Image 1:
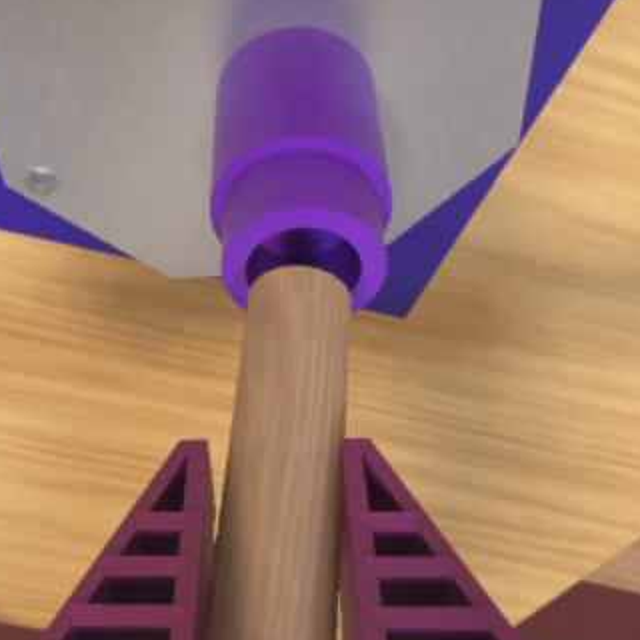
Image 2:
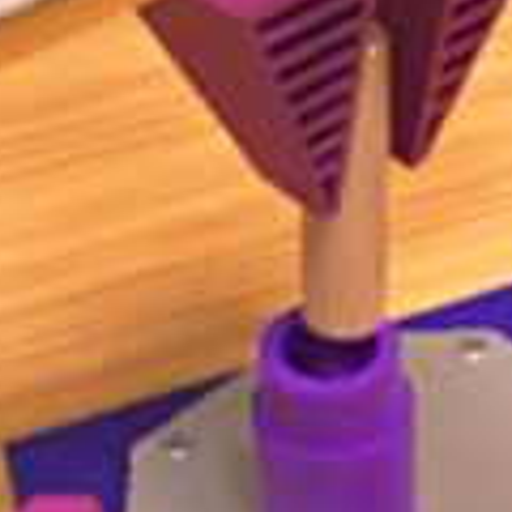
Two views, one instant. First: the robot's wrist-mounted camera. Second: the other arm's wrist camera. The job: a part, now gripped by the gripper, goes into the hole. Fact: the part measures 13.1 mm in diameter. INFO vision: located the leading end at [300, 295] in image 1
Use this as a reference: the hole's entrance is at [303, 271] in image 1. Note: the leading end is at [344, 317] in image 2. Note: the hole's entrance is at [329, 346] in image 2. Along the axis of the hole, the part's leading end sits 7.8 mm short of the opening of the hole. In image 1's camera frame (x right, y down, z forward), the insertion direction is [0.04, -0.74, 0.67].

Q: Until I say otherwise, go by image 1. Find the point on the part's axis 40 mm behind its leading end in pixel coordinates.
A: [273, 594]

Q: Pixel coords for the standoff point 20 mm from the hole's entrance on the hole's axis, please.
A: [309, 385]

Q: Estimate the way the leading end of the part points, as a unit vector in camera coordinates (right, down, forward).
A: [0.13, -0.78, 0.61]

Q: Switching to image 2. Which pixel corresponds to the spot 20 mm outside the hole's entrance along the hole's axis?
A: [323, 249]

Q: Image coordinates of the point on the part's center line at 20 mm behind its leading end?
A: [344, 208]

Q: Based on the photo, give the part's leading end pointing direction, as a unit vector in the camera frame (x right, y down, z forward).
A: [-0.07, 0.83, 0.55]

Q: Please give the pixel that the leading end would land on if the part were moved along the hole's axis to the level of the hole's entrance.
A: [346, 353]

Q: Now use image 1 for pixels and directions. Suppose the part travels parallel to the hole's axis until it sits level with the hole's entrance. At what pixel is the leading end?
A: [298, 253]

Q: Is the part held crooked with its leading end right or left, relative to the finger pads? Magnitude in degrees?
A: right, 6 degrees

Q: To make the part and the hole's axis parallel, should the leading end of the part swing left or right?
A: left

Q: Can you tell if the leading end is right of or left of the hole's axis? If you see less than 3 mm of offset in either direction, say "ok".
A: ok

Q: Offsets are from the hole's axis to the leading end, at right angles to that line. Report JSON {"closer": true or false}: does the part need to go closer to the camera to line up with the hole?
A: {"closer": false}

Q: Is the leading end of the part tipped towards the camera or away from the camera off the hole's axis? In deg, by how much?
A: towards, 3 degrees

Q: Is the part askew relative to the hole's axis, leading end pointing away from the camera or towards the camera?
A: towards
